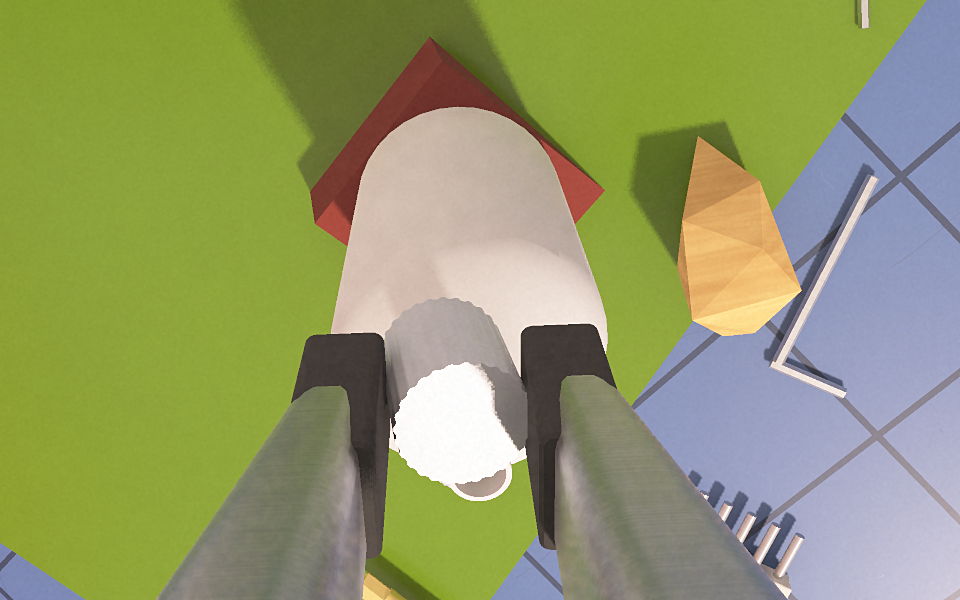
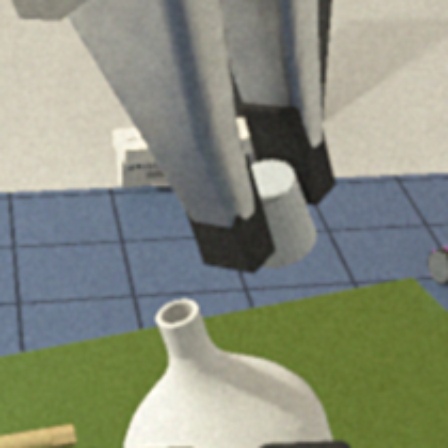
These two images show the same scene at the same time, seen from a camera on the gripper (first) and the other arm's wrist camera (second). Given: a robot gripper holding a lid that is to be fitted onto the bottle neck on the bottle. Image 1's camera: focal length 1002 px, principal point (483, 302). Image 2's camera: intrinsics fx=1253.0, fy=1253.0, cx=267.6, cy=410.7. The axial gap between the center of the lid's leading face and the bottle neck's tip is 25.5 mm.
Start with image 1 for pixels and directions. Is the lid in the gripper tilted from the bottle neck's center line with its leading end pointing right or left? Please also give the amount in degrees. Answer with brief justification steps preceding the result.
Leading end at (441, 353)
10 mm back along its center line: (452, 389)
If it were straight, that would be at (442, 390)
The difference has a component of 10.6 px right
At about 7.75 px/mm, that's 10.6 / 7.75 = 1.4 mm
Its back end leans asin(1.4 / 10) = 8° that way, so its leading end points left
Answer: 8 deg left
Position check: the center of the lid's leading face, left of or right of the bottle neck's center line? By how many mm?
4.9 mm left
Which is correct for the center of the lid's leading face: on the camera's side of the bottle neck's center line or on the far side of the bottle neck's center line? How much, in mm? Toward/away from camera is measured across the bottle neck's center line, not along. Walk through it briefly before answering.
Image 1: leading end at (441, 353), bottle neck at (479, 475)
Image 2: leading end at (282, 243), bottle neck at (177, 312)
Let g be the gap along the axis, d the offset away from image 1's camera, and s the offset to the right in image 1
s ≈ -4.9 mm
In image 1 it looks -16.9 mm out along the axis: 0.58 g + 0.81 d + 0.02 s = -16.9
In image 2 it looks 6.9 mm out along the axis: 0.83 g + 0.41 d - 0.38 s = 6.9
Solving: g = 25.2 mm, d = -38.8 mm
Answer: 38.8 mm to the camera's side
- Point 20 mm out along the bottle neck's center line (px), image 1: (485, 548)
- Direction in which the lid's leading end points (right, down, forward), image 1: [-0.18, -0.42, 0.89]
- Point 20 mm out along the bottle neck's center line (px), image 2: (154, 252)
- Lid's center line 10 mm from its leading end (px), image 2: (270, 213)
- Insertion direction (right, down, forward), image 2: [0.24, 0.73, 0.64]
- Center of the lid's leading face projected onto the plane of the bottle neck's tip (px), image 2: (306, 325)
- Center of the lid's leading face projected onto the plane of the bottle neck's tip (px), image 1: (440, 277)
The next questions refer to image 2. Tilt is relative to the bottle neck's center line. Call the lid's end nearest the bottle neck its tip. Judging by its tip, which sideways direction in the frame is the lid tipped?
Right
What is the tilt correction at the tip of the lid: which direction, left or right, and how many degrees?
Left, 5°
